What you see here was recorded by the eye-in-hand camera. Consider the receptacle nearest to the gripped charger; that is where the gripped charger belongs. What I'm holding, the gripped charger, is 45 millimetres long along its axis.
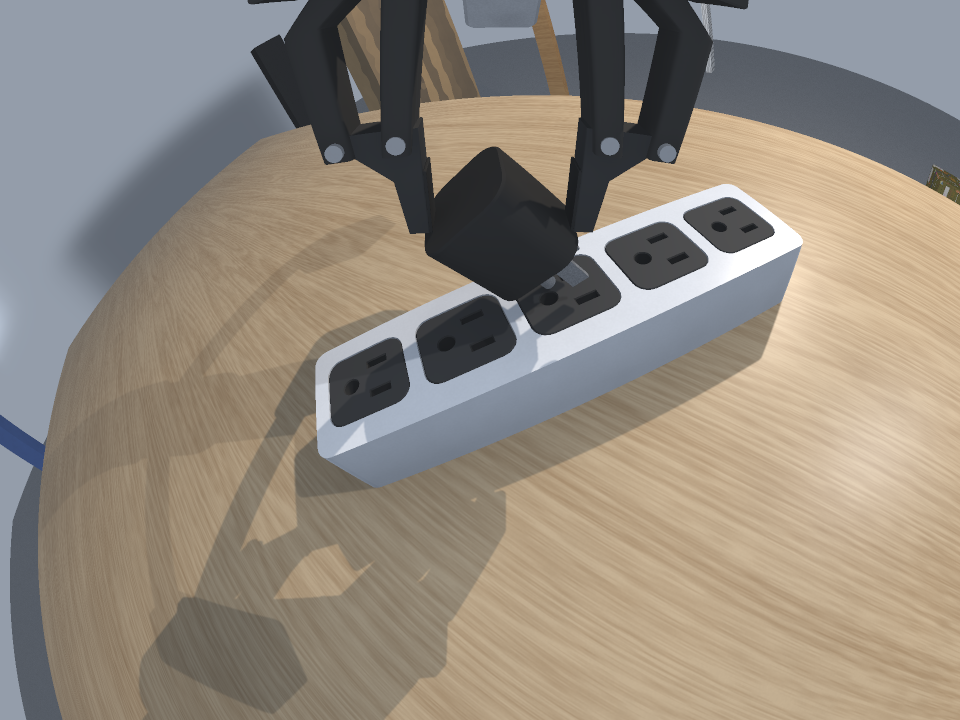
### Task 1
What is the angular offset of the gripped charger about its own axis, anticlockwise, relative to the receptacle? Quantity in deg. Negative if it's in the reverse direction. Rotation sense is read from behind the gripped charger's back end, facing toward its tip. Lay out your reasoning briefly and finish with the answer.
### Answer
Across its tip, its midline runs from (545, 286) to (584, 261)
Matched to the receptacle, that would run from (547, 291) to (581, 257)
So it's rolled about 16° clockwise
Answer: -16

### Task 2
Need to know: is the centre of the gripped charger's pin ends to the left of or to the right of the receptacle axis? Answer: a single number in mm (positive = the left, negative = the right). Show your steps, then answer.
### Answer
Tip at (564, 274), receptacle at (564, 291)
Gap along the axis ≈ 4.0 mm
Pushed straight in, it lands at (566, 282)
Its miss has a component of 3.1 px to the right
Scale that way ≈ 2.97 px/mm
Offset = 3.1 / 2.97 = 1.0 mm
Answer: -1.0

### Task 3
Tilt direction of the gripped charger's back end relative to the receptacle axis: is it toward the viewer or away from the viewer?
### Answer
Toward

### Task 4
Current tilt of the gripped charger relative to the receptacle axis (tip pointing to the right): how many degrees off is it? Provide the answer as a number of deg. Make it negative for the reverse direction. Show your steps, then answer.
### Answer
Tip at (564, 274)
30 mm back along its center line: (500, 226)
If it were straight, that would be at (548, 198)
The difference has a component of 52.4 px to the left
At about 3.56 px/mm, that's 52.4 / 3.56 = 14.7 mm
Its back end leans asin(14.7 / 30) = 29° that way, so its tip points to the right
Answer: 29

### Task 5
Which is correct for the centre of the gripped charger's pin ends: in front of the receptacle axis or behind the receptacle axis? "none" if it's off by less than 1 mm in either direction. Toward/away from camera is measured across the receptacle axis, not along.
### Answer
Behind

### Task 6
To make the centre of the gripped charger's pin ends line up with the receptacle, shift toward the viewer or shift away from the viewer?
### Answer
Toward
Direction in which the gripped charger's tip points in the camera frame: [0.73, 0.32, 0.61]
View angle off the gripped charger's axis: 48 degrees
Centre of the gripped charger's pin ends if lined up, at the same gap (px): (562, 282)
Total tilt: 30 degrees
